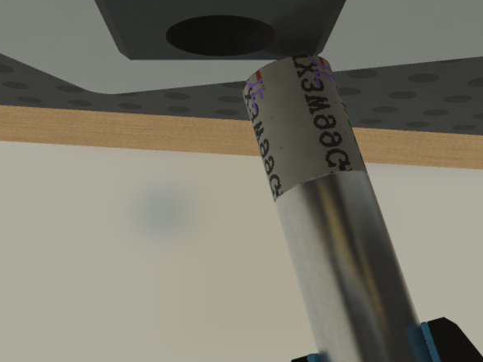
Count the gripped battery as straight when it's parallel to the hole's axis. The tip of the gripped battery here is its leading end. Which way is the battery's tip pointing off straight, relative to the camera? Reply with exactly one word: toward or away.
away
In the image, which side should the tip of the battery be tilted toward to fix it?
Right
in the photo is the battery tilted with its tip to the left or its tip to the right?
left
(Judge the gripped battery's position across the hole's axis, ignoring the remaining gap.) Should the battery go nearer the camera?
Yes
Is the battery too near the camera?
No
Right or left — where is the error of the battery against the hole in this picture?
Right
